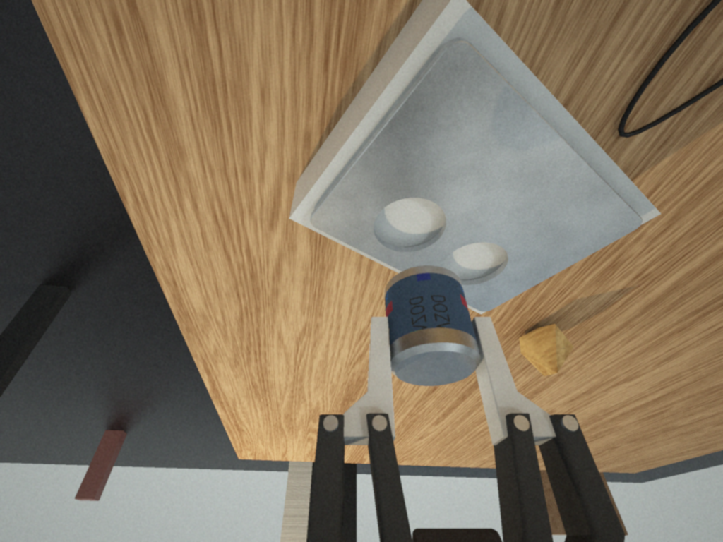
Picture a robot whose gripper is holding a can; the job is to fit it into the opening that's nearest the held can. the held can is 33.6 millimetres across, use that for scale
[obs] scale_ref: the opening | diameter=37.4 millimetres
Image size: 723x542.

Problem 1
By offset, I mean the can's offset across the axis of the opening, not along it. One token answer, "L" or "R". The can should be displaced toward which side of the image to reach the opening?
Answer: L

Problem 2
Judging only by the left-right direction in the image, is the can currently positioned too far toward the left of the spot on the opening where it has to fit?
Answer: No
